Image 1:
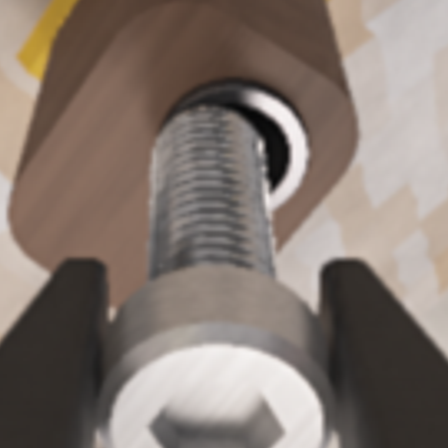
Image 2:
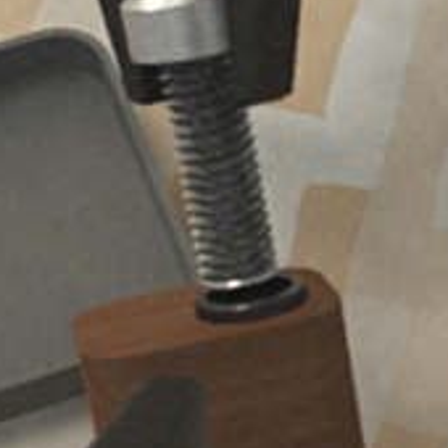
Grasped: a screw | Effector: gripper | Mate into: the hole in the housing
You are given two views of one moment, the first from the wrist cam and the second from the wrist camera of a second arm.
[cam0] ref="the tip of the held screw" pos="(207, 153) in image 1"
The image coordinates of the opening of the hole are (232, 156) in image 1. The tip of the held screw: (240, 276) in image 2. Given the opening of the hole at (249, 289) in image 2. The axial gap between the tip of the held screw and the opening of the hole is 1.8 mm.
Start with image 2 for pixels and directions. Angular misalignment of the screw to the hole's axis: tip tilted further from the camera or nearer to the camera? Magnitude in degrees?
Further, 1 deg

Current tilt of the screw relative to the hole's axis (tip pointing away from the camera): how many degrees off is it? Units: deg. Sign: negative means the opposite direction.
1

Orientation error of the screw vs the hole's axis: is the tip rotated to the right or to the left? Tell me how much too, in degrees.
Right, 1 deg

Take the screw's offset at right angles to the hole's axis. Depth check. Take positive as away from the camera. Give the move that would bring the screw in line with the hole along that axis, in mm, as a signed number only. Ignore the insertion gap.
-4
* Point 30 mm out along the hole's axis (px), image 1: (239, 271)
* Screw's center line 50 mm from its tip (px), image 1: (215, 383)
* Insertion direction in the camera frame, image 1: [0.03, -0.49, 0.87]
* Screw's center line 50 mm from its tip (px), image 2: (191, 24)
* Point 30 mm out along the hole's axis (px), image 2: (223, 138)
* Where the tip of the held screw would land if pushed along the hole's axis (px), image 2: (241, 285)
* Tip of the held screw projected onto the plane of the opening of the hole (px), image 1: (207, 148)

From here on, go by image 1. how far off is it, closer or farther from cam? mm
closer, 2 mm
